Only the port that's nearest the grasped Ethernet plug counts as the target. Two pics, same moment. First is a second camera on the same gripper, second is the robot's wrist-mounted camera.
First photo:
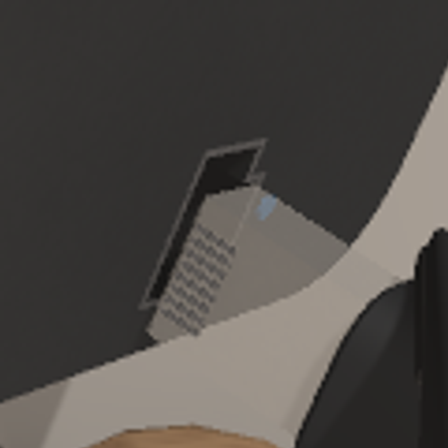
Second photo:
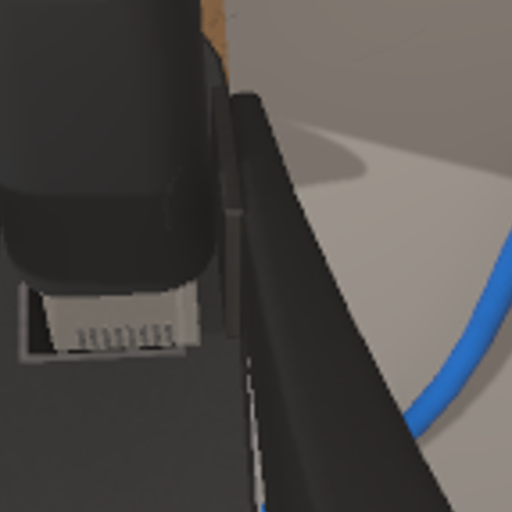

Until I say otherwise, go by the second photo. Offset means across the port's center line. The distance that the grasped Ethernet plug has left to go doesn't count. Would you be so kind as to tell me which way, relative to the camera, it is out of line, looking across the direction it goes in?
Toward the camera
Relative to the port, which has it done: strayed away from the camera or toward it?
toward
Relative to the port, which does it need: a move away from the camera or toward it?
away
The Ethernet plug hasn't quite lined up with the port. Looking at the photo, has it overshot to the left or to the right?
It has overshot to the right.
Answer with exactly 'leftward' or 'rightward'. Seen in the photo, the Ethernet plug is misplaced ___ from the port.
rightward
